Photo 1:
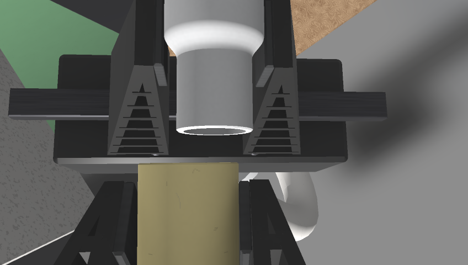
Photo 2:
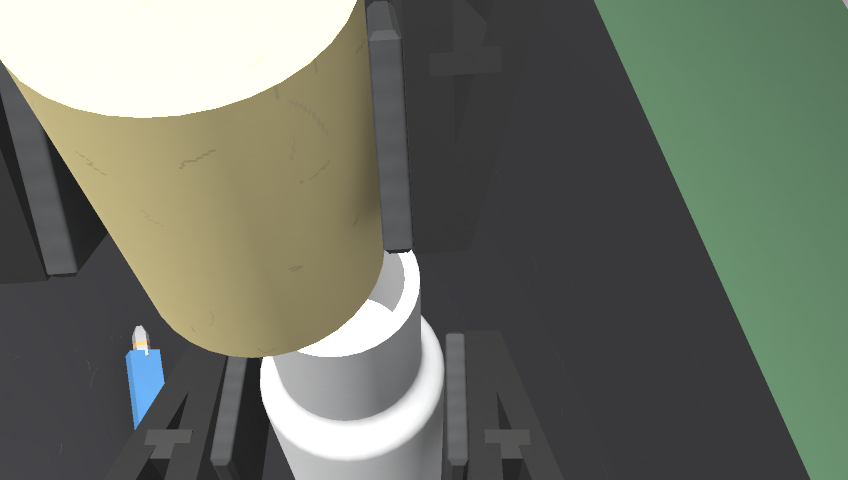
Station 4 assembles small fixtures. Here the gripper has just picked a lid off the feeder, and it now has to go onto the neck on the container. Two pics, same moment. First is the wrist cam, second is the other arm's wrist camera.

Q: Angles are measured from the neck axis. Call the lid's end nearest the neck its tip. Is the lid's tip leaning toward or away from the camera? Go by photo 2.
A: It's leaning away from the camera.
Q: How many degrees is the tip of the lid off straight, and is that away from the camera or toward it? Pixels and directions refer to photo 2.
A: 2.2°, away from the camera
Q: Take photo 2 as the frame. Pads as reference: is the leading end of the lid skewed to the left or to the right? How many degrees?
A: 0.2 deg right
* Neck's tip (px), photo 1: (214,131)
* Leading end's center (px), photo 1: (188,162)
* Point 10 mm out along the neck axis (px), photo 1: (215,181)
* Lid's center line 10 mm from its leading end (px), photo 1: (188,212)
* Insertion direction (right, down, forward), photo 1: [-0.01, -0.99, 0.11]
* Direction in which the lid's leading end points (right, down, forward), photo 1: [-0.01, -1.00, 0.07]
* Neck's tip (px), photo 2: (335,279)
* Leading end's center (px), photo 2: (266,249)
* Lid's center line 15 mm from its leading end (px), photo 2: (229,136)
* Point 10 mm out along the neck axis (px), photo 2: (324,215)
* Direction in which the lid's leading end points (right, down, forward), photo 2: [0.00, 0.54, 0.84]
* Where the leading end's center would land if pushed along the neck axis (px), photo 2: (278,287)
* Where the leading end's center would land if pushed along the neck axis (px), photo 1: (189,132)
